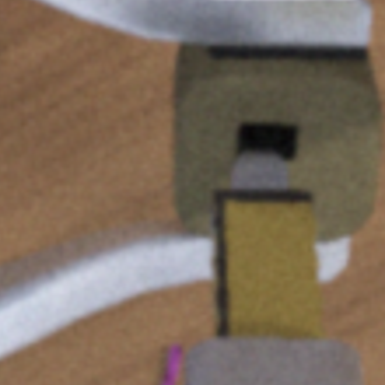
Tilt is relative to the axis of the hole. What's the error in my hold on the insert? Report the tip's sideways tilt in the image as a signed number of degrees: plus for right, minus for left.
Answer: 2°

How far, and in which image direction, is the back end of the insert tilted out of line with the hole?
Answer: 2° to the left

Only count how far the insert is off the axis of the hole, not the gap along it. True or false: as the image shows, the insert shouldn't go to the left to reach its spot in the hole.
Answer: True

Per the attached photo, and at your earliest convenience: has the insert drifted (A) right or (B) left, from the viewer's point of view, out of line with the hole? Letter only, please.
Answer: B

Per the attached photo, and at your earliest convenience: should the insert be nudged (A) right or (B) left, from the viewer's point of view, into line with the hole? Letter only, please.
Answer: A

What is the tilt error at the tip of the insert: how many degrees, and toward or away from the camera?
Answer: 15° toward the camera
